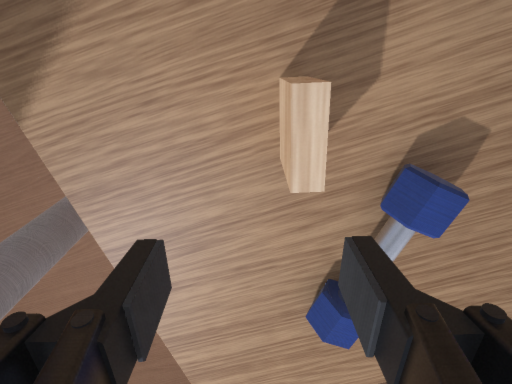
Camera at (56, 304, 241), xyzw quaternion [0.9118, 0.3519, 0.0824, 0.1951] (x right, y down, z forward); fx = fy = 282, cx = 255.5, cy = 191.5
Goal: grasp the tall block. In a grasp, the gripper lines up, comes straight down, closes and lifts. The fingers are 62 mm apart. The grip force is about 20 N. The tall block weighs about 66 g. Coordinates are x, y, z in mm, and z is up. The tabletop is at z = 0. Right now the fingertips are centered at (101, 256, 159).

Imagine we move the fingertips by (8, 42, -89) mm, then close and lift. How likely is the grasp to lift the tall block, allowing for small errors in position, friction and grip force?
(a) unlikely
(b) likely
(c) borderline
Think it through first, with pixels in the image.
Open fingertips: (258, 135) and (359, 133)
Their height above the table: 70 mm
Way in: clear.
The fingers overlap it by 6 mm from their tips.
Width at the pads: 22 mm
Once gripped, the pads press on it head-on.
Weight: about 66 g
Center of mass: (299, 128), 3 mm horizontally from the middle of where it's gripped
The pads can hold that.
Answer: b

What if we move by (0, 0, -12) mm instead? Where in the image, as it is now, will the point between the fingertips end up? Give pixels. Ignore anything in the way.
(254, 242)

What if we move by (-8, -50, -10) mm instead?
(163, 307)

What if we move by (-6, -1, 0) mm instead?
(241, 255)

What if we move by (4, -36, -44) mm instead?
(215, 254)

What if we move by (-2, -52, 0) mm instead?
(166, 336)

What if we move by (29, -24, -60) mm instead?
(262, 249)

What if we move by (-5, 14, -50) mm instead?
(265, 177)
